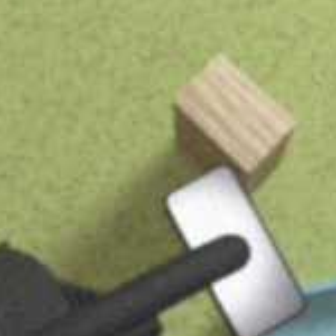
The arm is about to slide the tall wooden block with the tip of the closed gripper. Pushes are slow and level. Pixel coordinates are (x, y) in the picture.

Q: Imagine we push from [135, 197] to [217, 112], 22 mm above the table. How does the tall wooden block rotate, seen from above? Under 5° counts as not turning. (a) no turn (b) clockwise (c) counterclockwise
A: b
